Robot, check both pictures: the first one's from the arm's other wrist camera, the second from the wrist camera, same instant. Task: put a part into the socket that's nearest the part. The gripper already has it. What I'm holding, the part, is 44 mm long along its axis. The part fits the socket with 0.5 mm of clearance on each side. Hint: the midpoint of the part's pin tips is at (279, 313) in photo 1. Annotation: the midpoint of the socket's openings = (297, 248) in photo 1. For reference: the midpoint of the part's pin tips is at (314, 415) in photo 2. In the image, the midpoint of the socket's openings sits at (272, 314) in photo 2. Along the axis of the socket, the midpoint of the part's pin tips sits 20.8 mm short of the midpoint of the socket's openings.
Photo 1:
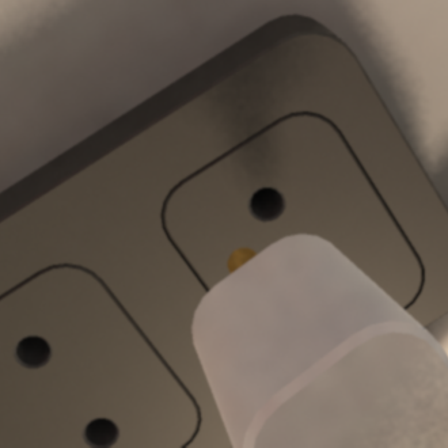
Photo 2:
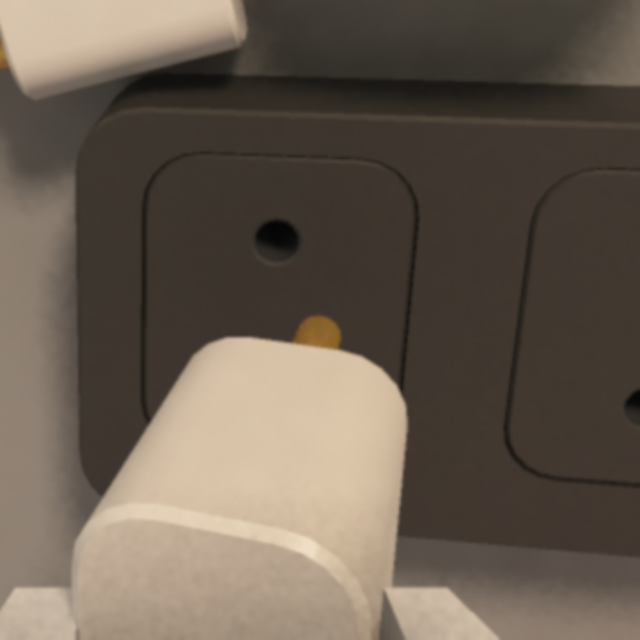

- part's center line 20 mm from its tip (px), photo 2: (278, 521)
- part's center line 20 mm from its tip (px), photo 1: (323, 377)
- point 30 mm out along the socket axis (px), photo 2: (268, 438)
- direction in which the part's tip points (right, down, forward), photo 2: [0.32, -0.30, 0.90]
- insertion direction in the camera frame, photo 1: [-0.13, -0.24, 0.96]
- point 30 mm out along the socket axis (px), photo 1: (326, 340)

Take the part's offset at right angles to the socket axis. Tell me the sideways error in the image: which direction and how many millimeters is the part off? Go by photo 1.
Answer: Left, 5.2 mm
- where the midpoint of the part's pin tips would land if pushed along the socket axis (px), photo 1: (266, 253)

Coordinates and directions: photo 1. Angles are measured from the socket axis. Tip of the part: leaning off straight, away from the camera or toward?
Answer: Away
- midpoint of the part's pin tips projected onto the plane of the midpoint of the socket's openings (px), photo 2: (310, 332)

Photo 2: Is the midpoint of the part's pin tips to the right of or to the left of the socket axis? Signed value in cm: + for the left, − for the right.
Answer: -0.46
